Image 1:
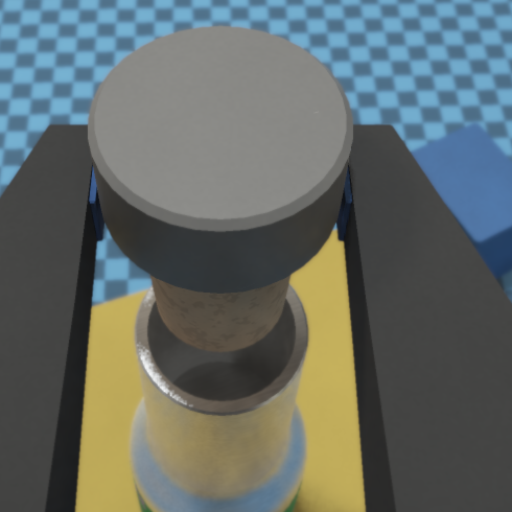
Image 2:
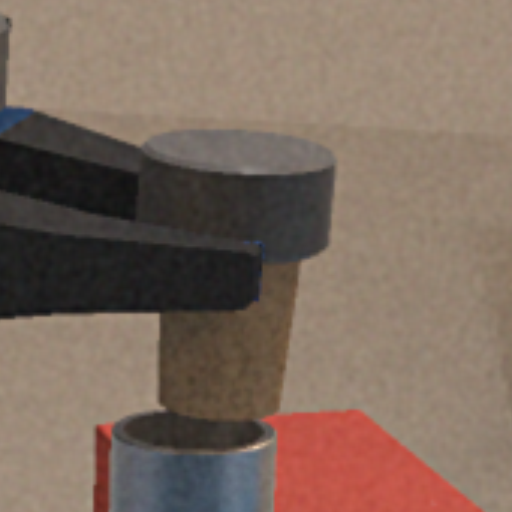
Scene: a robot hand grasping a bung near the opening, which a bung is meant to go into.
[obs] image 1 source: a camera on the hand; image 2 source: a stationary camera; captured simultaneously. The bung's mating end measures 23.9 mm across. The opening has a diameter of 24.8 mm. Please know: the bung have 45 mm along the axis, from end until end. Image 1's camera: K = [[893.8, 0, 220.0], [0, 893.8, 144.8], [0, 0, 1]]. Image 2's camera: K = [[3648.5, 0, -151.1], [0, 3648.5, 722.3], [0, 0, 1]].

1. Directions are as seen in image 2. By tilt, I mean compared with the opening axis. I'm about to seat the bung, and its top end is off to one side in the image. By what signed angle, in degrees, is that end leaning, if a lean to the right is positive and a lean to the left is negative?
2°
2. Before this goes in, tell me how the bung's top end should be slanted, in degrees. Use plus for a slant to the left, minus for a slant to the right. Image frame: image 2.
+2°
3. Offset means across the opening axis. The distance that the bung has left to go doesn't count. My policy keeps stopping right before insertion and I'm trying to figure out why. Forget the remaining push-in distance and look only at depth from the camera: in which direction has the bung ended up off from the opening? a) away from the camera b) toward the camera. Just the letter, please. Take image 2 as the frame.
b
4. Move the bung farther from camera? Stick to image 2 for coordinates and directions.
Yes
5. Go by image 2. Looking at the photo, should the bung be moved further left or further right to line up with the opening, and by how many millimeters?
Further left, 4 mm
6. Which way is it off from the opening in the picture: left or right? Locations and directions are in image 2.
Right
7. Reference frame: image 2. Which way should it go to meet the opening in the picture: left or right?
Left
